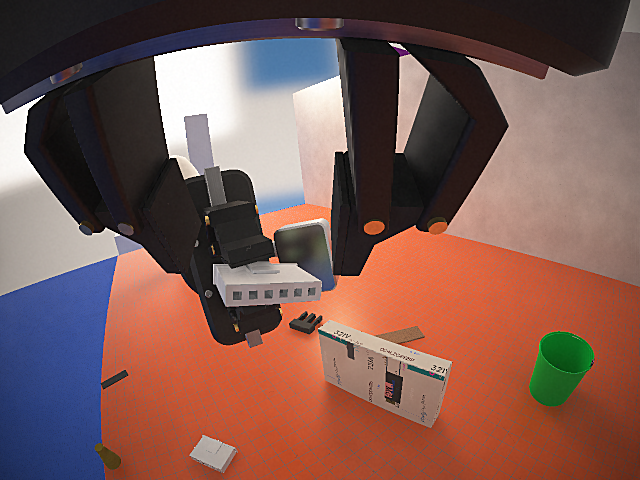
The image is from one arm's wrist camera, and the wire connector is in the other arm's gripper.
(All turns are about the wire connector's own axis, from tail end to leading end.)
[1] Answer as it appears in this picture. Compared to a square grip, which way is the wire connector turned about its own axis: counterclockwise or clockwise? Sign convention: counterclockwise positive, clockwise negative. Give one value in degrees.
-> -15
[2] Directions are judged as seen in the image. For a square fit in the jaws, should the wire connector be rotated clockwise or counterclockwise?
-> Counterclockwise
